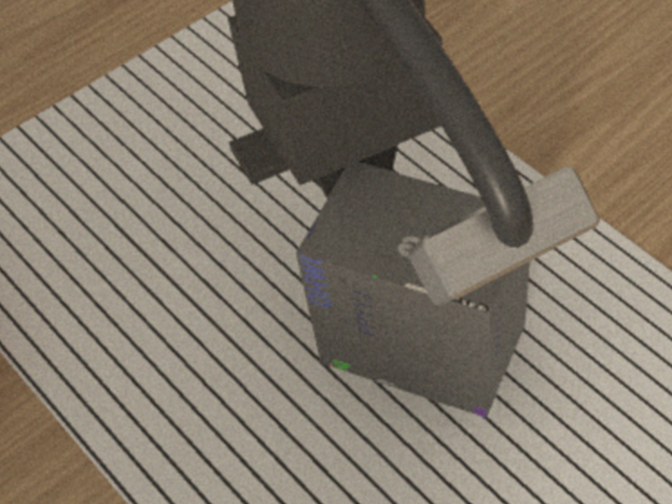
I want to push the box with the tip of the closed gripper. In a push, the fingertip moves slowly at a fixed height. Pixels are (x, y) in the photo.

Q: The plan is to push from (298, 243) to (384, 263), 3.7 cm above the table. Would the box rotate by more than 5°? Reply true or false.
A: true
